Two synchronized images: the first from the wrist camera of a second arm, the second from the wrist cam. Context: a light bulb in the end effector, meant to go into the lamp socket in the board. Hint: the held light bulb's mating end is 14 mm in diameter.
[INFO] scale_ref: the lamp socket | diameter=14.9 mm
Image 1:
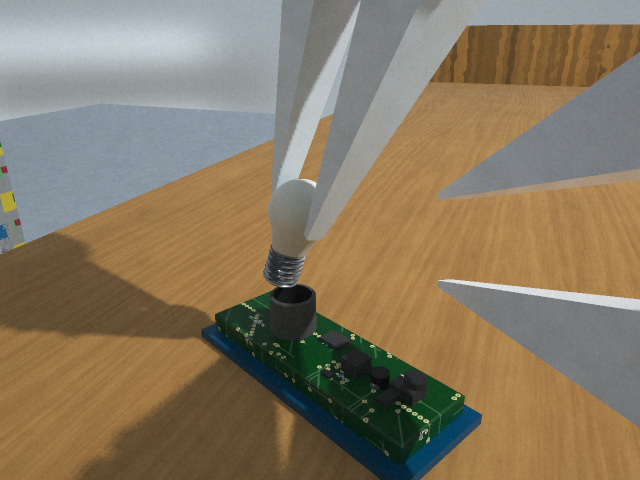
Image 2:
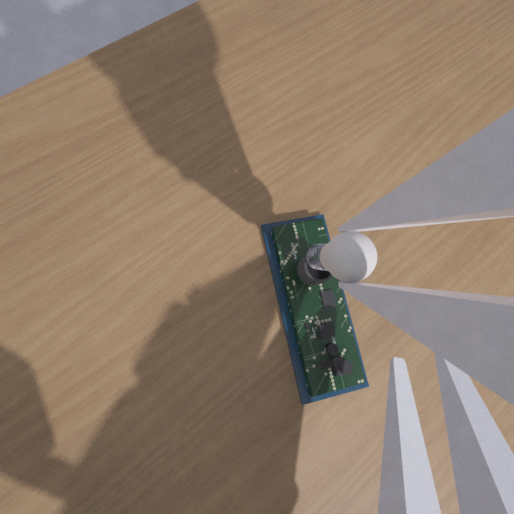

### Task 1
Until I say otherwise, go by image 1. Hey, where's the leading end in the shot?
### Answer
(280, 278)

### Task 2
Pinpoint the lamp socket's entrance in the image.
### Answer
(292, 293)

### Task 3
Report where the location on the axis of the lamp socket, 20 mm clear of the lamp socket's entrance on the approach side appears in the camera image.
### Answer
(291, 245)

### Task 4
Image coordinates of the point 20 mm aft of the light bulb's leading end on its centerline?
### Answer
(293, 233)

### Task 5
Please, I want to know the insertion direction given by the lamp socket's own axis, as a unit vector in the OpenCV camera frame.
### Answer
[0.00, 0.92, 0.39]

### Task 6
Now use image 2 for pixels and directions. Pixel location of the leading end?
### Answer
(317, 256)

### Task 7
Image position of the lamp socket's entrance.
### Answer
(320, 265)

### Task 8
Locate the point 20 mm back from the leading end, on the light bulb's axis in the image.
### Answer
(338, 256)

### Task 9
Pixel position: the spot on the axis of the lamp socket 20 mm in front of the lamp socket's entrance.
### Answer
(333, 258)

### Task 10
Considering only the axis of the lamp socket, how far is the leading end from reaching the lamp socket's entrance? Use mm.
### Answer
6.0 mm

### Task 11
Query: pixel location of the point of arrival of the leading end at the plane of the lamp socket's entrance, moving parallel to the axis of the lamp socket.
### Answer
(313, 259)

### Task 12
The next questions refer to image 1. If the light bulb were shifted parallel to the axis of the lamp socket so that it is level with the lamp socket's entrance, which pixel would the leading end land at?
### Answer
(280, 292)

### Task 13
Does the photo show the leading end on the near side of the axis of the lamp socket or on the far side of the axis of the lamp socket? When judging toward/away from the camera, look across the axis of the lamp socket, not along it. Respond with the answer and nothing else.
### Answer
far side

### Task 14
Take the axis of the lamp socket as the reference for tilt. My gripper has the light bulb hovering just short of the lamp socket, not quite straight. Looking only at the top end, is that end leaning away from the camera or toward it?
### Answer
Toward the camera.

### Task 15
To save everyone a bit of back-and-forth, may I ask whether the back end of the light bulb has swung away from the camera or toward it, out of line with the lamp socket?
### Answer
Toward

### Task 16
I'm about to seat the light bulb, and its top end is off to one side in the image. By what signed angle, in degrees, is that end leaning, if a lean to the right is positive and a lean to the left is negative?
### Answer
16°

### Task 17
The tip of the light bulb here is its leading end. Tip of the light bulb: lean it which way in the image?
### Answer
Right

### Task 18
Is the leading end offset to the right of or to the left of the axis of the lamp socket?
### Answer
left
